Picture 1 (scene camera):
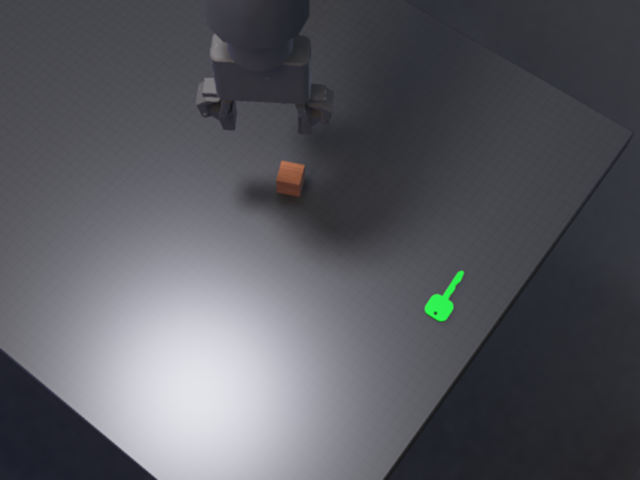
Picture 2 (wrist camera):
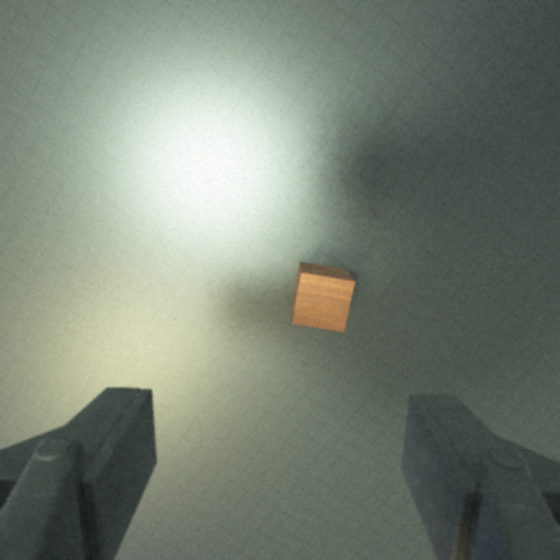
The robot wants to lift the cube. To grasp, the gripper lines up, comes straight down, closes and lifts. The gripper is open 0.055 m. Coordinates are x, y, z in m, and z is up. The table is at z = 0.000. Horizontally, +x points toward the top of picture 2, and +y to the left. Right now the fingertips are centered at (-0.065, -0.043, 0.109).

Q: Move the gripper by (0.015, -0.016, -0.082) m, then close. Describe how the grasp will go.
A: The fingers miss it, and close on air.

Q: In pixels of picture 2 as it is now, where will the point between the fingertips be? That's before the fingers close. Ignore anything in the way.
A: (321, 275)

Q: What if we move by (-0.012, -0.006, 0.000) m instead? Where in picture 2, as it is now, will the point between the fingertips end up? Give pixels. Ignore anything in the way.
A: (307, 474)

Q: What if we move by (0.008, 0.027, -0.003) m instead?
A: (160, 388)
